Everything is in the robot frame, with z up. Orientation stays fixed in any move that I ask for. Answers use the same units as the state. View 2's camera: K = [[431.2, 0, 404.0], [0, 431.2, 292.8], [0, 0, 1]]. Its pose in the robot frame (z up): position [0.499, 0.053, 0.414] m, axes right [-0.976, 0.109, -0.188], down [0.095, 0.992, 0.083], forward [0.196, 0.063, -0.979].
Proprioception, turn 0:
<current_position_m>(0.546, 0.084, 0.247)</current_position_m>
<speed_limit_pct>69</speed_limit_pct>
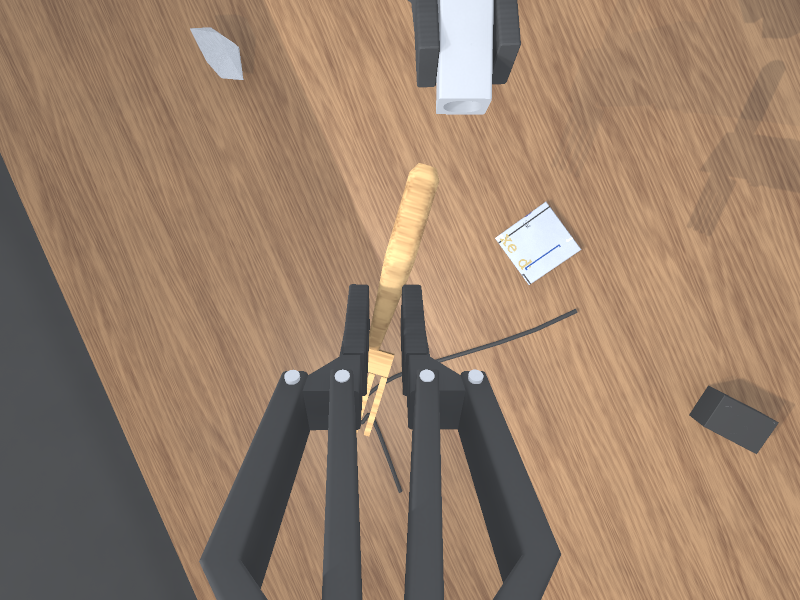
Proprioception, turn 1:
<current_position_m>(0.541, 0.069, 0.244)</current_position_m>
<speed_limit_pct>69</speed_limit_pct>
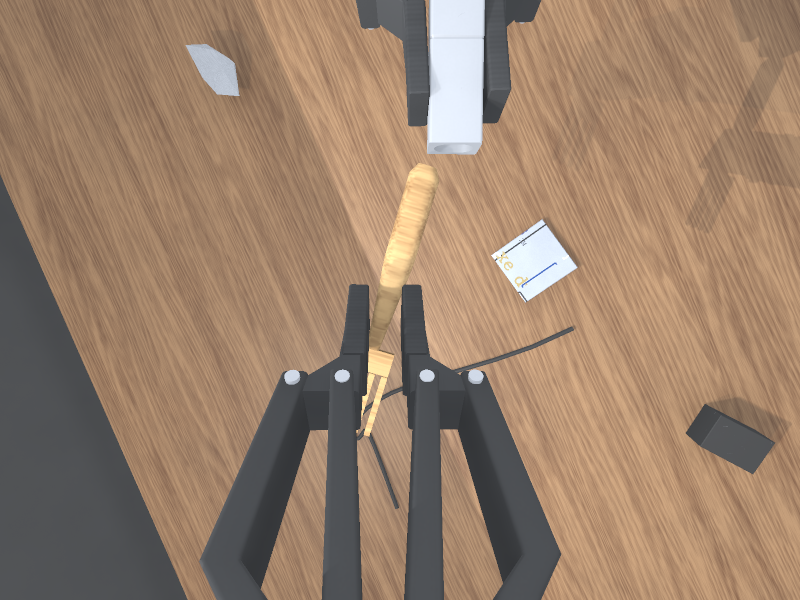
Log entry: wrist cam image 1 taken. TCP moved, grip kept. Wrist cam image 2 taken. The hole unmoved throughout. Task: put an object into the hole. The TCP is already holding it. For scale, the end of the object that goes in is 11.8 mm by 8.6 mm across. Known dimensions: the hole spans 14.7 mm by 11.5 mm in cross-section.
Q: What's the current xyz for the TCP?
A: (0.541, 0.069, 0.244)
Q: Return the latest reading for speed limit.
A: 69%
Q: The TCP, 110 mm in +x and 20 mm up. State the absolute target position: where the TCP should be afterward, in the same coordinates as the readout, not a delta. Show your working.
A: Now at (0.541, 0.069, 0.244)
Move by (0.110, 0.000, 0.020)
x: 0.541 + 0.110 = 0.651
y: 0.069 + 0.000 = 0.069
z: 0.244 + 0.020 = 0.264
Final answer: (0.651, 0.069, 0.264)
